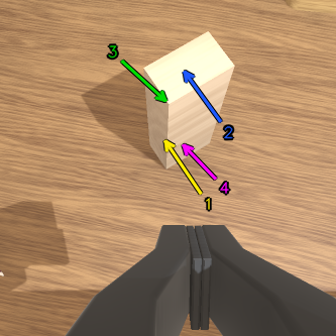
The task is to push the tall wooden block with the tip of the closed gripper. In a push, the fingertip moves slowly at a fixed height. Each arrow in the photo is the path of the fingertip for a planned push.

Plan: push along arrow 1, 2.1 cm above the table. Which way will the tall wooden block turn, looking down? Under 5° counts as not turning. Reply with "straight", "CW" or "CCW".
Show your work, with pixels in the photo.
The push goes from [200, 192] to [165, 141].
In the photo, it goes mostly up.
The center of mass is at [183, 113]. Projected to the push's height, it's at [180, 134].
The push's line passes left of the center of mass.
Pushing up, left of the center of mass, turns it clockwise.
Answer: CW
